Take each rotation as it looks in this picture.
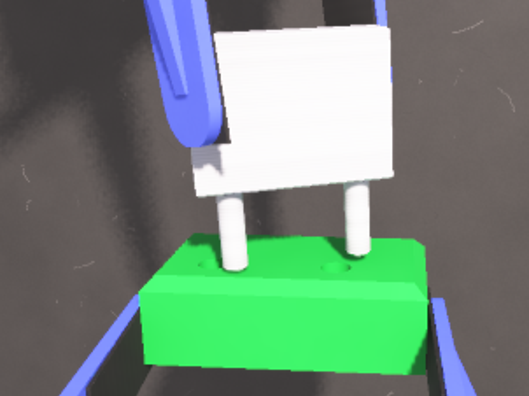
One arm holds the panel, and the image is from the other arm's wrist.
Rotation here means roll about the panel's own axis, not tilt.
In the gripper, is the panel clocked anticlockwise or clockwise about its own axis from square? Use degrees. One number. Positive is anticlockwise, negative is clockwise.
-29
